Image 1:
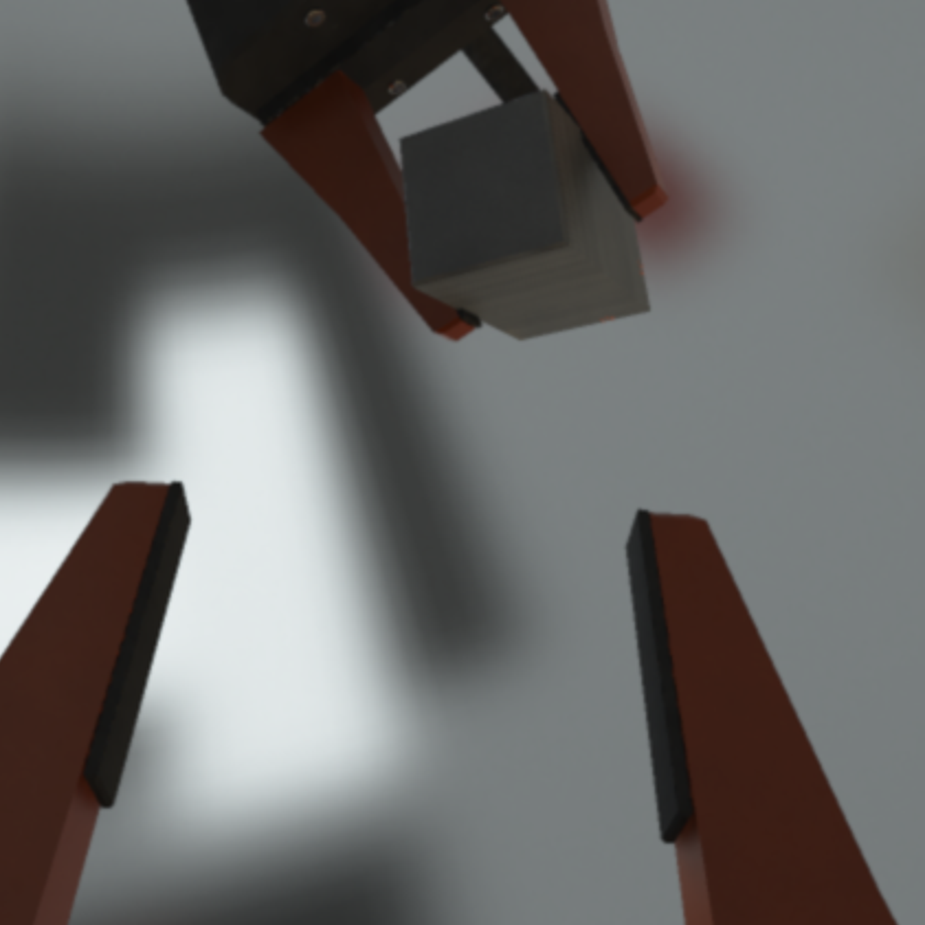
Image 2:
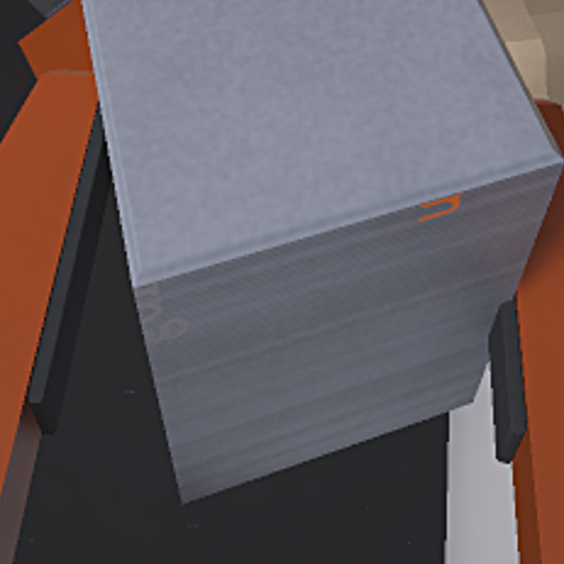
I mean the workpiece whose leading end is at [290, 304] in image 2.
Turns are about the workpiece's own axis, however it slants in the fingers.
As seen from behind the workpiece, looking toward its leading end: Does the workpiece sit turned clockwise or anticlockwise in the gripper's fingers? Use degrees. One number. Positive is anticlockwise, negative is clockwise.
20
